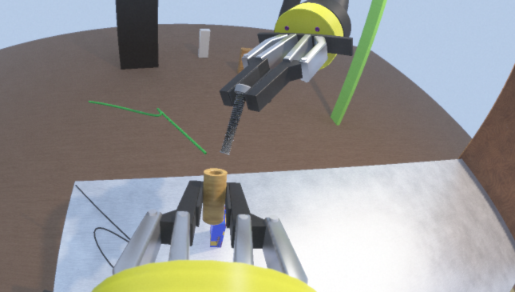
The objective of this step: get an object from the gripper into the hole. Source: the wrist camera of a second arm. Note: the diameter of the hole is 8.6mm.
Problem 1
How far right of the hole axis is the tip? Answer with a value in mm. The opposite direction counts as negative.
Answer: 5.5
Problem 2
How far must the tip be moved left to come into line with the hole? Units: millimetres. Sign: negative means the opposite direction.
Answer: 5.5
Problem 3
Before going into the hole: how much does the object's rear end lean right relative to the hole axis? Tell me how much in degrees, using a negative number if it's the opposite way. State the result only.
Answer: 13
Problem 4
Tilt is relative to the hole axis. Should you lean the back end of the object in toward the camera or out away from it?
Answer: toward
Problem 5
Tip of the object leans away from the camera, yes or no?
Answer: No
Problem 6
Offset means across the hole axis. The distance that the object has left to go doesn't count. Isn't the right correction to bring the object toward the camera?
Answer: Yes
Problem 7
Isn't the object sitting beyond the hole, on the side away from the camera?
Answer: Yes
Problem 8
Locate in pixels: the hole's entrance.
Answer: [215, 172]
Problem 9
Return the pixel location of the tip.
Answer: [224, 153]
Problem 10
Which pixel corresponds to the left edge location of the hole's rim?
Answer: [208, 171]
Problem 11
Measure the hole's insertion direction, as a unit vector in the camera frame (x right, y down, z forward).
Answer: [-0.06, 0.95, 0.30]
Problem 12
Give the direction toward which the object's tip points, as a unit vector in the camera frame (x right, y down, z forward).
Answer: [-0.29, 0.95, 0.10]
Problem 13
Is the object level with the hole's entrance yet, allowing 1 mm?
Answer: no
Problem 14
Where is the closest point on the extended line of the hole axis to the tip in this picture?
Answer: [216, 159]
